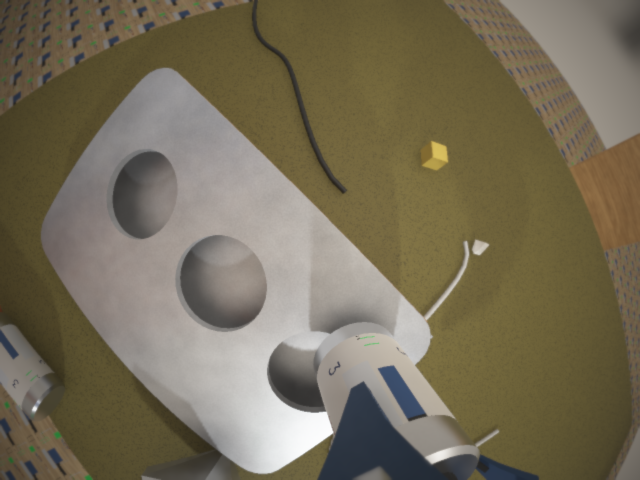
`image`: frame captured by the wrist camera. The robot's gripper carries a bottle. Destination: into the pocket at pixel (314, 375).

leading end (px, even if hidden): [354, 356]
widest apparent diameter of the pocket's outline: 95 px
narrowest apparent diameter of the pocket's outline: 81 px
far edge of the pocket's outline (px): [319, 412]
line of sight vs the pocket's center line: 28 deg
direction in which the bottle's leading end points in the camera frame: [-0.21, -0.27, 0.94]
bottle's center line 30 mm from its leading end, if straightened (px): [362, 385]

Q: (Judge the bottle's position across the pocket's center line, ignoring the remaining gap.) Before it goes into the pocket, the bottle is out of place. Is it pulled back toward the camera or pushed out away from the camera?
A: Pulled back

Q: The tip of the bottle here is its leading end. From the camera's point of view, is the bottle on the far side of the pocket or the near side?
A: The near side

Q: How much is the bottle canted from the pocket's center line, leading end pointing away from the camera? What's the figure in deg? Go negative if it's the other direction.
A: -14

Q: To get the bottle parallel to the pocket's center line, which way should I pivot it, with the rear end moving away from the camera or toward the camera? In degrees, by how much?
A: toward, 14 deg

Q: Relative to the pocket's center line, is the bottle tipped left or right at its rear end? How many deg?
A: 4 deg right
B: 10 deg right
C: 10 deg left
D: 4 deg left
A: B

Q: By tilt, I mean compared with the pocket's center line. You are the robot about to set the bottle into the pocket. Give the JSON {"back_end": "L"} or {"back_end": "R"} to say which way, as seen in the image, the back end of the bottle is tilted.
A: {"back_end": "R"}
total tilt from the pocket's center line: 17 deg
